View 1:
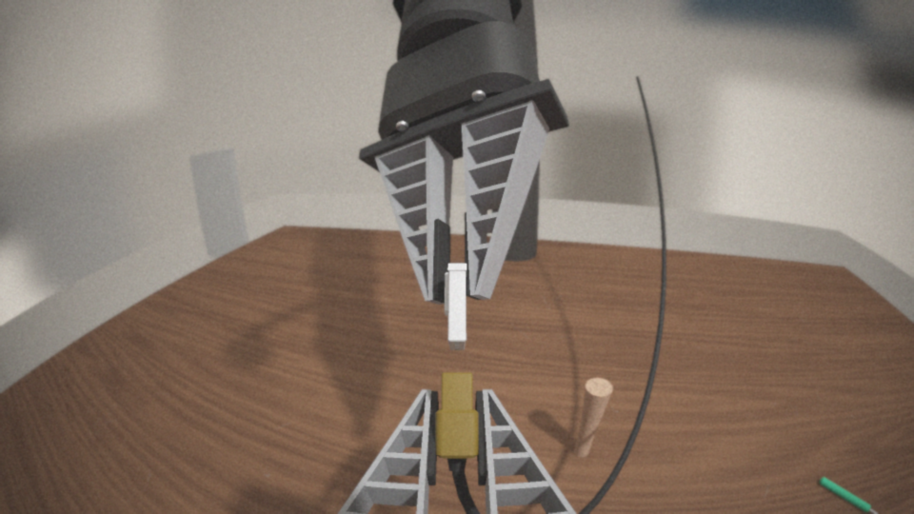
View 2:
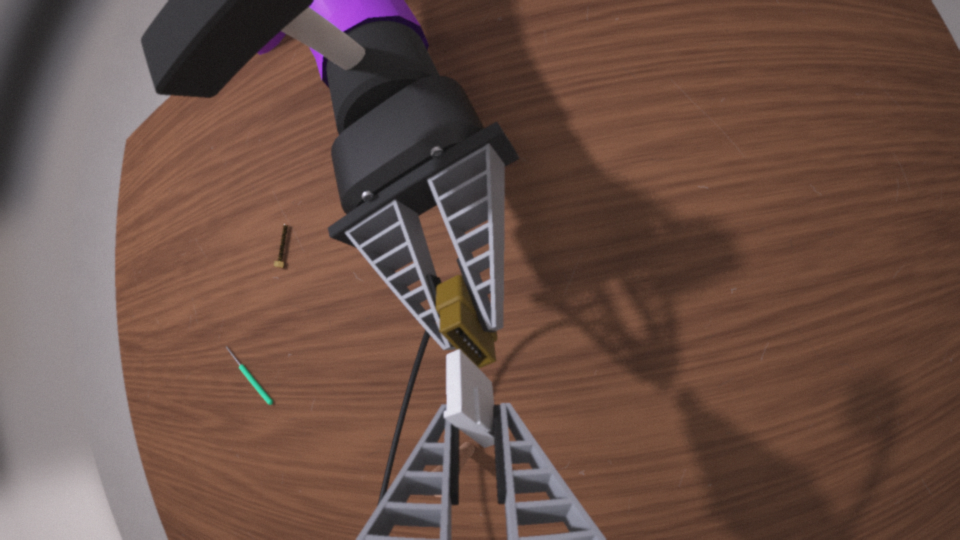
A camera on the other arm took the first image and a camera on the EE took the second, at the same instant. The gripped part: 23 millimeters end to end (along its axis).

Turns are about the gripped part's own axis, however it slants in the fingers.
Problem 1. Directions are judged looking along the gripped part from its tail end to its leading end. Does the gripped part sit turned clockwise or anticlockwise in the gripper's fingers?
Anticlockwise
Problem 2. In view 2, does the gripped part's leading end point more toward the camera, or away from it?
Away
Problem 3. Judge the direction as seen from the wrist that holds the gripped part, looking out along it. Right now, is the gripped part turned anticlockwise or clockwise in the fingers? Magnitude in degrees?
Anticlockwise, 30°
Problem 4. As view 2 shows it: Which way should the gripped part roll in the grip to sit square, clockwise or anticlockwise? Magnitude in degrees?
Clockwise, 30°
